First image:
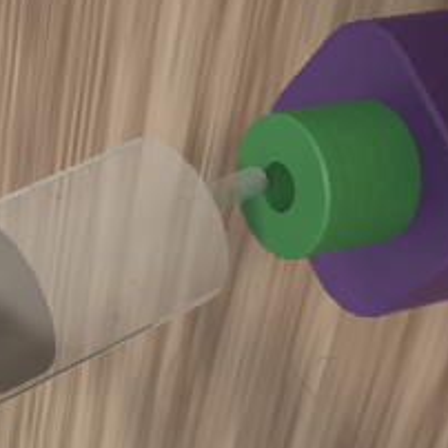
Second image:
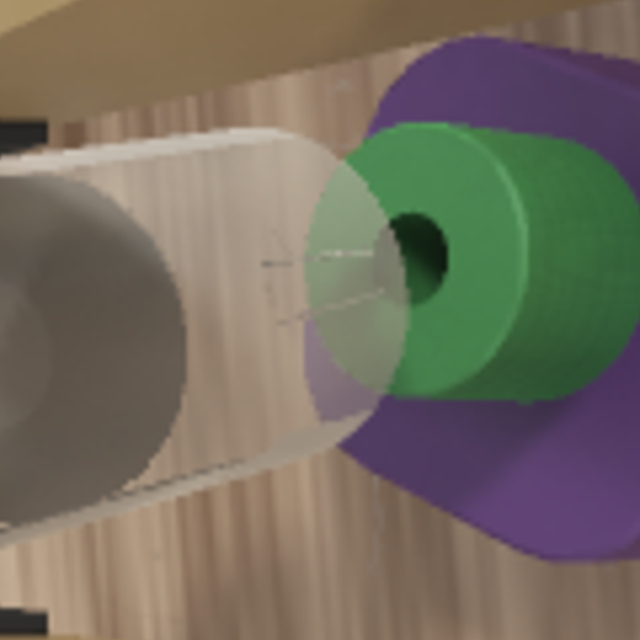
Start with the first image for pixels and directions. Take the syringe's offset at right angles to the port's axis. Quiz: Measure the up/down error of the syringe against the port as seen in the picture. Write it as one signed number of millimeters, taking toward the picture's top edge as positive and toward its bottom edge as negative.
+1.7 mm
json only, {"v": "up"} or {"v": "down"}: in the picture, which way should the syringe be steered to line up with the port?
{"v": "down"}
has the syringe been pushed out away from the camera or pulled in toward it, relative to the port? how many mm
pushed out away from the camera, 3.2 mm
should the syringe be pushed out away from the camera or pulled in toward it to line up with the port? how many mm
pulled in toward the camera, 3.2 mm
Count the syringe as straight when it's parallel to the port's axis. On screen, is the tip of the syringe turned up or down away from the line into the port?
up
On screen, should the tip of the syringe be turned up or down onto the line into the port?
down
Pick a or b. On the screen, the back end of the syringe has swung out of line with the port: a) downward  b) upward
a
